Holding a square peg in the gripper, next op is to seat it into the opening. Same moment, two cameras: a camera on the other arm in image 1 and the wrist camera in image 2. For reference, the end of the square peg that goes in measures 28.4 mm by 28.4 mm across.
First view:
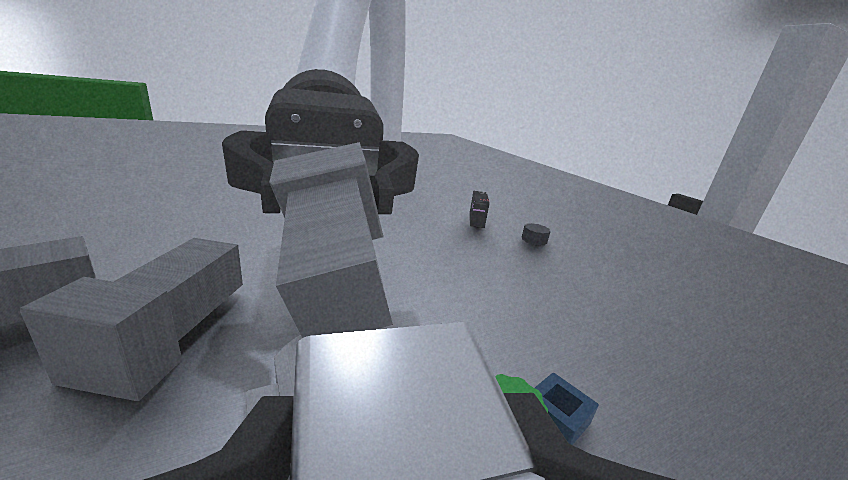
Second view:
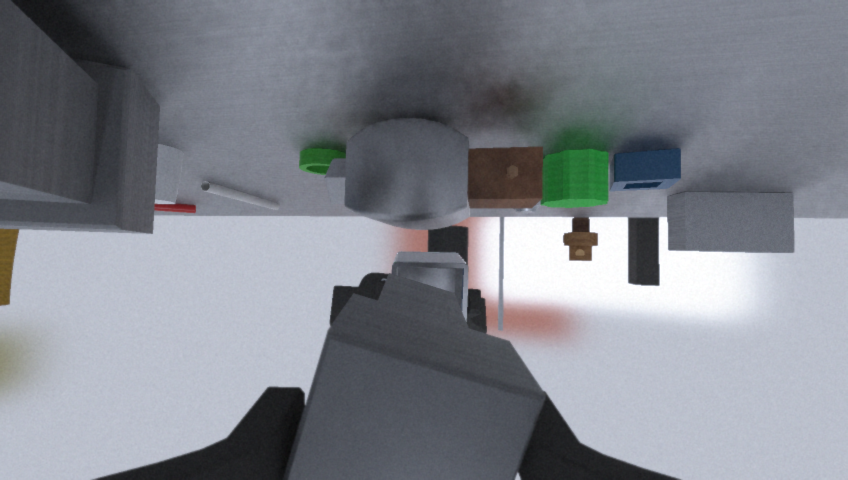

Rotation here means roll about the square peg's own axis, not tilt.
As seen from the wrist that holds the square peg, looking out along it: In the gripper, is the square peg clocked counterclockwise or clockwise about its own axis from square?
Clockwise
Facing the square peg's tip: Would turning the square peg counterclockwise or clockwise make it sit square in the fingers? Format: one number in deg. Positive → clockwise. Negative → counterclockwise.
16.3
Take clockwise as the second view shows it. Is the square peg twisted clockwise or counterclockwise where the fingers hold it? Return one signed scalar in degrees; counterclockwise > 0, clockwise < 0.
-16.3
